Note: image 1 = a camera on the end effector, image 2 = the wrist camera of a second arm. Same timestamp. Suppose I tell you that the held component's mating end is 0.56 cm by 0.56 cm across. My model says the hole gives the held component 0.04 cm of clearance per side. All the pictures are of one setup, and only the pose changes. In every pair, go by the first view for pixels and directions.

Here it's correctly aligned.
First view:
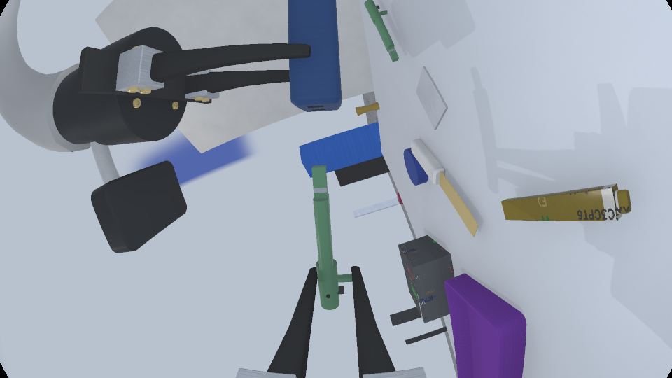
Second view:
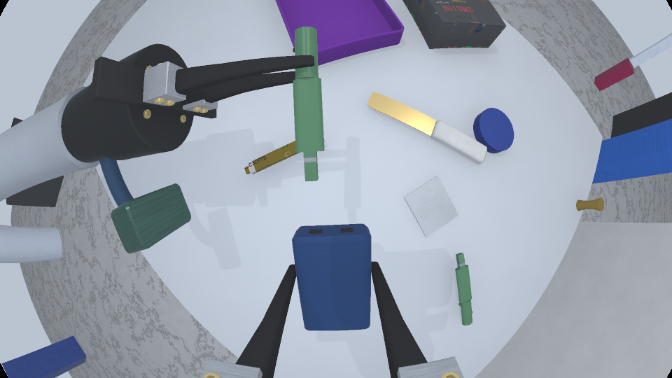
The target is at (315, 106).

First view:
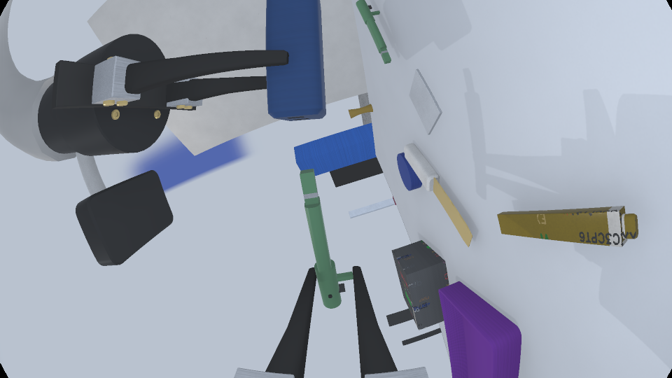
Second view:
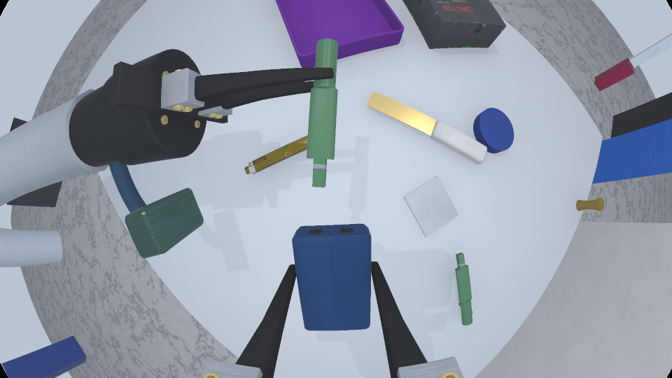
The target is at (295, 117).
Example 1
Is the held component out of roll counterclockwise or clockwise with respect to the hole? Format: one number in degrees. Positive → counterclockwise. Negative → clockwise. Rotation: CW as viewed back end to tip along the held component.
-4

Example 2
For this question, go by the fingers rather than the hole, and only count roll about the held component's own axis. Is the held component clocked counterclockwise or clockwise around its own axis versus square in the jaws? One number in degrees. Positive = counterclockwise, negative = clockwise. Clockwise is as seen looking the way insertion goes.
-5

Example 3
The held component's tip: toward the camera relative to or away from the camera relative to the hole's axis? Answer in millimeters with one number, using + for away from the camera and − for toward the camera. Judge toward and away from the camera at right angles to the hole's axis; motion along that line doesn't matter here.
3

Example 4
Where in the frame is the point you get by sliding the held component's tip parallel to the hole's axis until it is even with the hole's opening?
(303, 117)

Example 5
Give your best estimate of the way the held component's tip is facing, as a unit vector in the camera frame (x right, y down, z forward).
[-0.13, -0.93, -0.34]

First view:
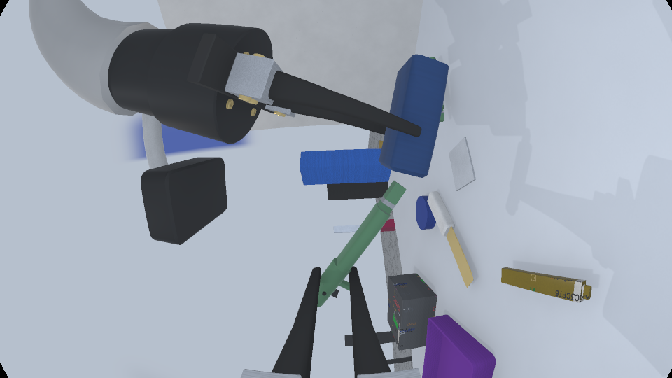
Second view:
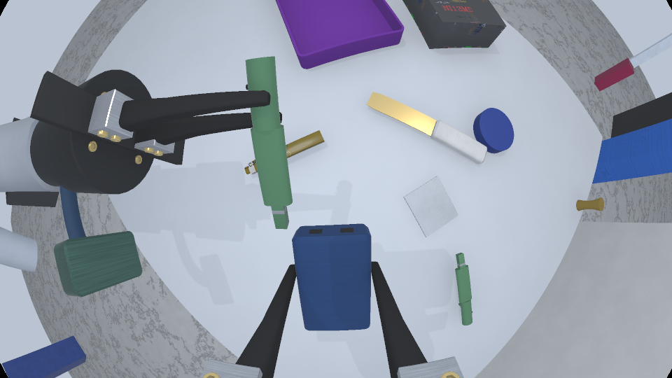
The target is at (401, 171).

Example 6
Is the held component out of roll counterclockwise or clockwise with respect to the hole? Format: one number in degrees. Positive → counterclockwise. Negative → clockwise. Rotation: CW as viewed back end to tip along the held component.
0

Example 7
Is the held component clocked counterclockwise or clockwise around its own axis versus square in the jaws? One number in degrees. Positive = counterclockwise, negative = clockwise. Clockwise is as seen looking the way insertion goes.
0

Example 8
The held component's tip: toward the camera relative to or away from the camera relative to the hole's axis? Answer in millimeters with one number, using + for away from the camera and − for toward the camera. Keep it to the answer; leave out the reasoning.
-16

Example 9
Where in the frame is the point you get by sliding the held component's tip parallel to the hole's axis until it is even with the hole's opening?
(402, 174)

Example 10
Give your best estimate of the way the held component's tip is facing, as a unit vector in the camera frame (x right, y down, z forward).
[0.54, -0.82, -0.20]

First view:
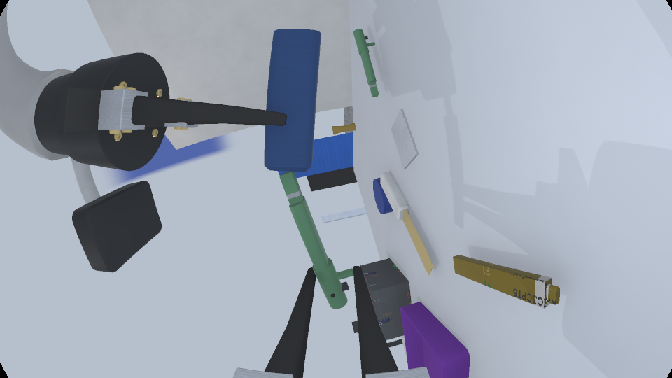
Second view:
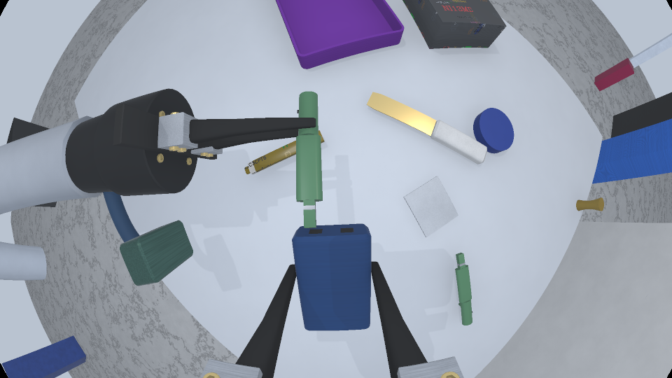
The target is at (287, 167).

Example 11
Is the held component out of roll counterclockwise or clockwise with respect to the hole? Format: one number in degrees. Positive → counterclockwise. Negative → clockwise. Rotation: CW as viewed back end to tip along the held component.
3

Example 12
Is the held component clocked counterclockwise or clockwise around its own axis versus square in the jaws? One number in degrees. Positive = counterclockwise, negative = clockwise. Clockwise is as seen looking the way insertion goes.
-3

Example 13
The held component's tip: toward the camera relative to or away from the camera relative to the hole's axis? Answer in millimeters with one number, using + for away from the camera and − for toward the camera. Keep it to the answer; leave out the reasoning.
-2

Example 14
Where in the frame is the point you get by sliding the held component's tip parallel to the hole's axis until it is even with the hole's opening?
(286, 168)

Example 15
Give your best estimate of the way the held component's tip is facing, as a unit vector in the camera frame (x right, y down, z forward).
[-0.30, -0.92, -0.25]

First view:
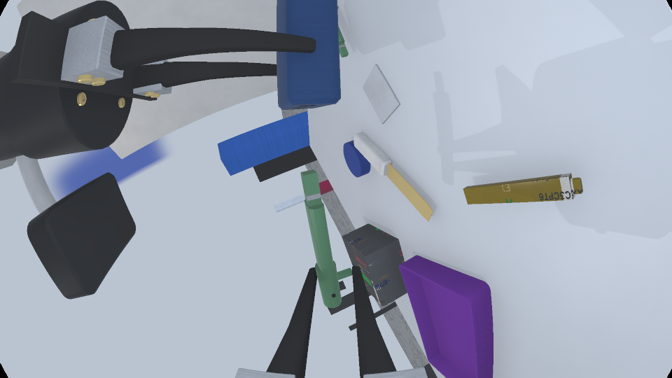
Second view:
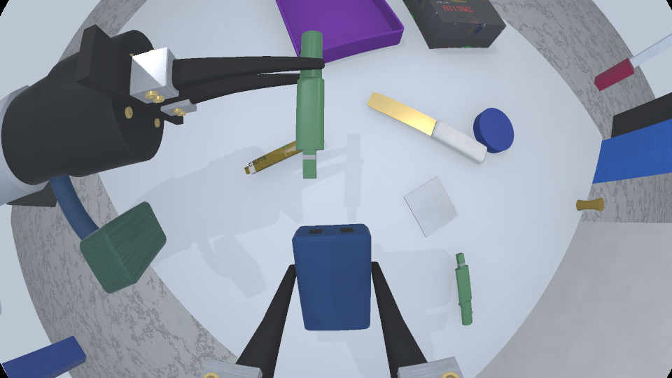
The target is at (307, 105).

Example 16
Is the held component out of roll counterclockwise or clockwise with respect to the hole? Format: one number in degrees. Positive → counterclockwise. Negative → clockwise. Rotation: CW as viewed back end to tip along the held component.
0

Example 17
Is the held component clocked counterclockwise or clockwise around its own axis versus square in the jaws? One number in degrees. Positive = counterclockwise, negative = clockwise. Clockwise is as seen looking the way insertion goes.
-21

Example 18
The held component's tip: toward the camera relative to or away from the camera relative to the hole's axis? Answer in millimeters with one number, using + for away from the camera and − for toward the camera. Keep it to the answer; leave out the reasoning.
-1

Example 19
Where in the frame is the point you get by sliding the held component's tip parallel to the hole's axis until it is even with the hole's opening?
(304, 105)

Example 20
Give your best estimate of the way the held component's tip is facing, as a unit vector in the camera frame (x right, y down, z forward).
[-0.12, -0.92, -0.37]
